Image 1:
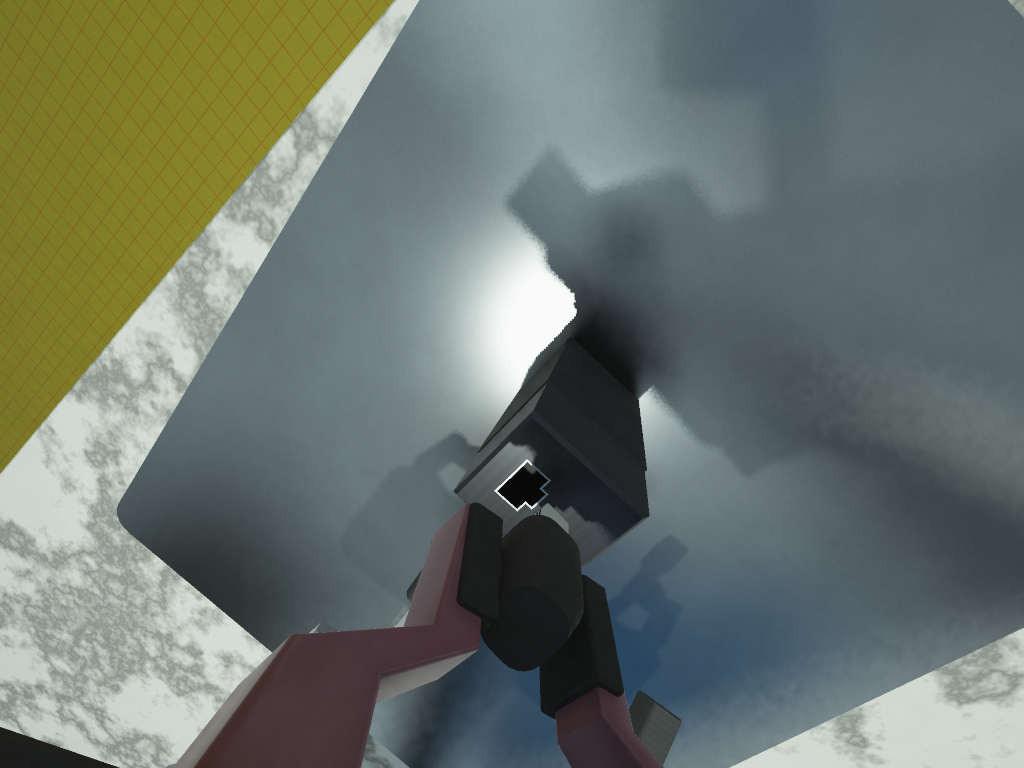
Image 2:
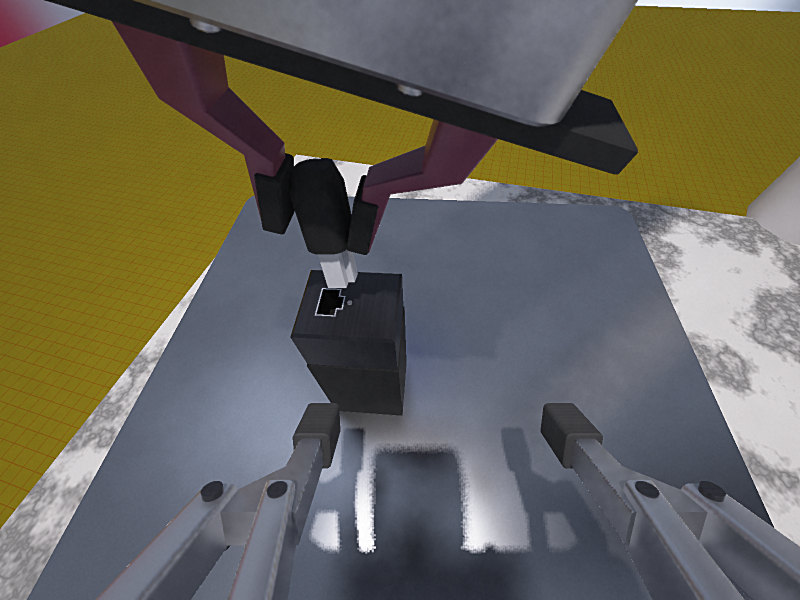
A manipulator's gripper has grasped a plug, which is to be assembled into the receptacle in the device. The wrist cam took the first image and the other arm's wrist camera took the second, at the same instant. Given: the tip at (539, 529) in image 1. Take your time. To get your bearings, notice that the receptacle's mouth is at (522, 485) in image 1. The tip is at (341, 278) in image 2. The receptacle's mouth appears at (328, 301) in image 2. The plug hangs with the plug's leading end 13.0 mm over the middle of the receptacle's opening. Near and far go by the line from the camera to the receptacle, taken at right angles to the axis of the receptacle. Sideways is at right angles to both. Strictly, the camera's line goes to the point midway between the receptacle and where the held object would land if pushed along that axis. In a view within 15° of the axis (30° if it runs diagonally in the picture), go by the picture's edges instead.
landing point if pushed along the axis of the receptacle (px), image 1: (548, 500)
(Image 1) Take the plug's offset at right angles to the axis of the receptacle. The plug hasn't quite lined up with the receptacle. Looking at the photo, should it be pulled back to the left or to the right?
It should be pulled back to the left.
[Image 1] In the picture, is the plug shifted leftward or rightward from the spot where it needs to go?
It's shifted rightward.
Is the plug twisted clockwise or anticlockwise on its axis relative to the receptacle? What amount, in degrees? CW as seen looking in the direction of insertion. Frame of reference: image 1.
clockwise, 2 degrees
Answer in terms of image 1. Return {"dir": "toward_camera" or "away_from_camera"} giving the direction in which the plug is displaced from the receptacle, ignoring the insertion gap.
{"dir": "away_from_camera"}
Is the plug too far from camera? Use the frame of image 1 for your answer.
Yes
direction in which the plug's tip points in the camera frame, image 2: [0.10, 0.76, 0.65]
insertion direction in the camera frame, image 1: [0.20, -0.30, 0.93]
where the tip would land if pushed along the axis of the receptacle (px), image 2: (347, 298)
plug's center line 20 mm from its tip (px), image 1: (534, 568)
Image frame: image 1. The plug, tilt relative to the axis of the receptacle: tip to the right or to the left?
left
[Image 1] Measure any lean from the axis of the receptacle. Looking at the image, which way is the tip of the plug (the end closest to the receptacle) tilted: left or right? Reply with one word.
left
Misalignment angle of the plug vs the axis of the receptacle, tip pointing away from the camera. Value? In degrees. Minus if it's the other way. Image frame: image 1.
15
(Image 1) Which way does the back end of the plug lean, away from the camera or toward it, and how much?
Toward the camera, 15 degrees.
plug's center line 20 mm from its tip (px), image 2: (328, 228)
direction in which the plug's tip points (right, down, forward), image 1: [0.09, -0.07, 0.99]
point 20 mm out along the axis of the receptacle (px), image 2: (316, 268)
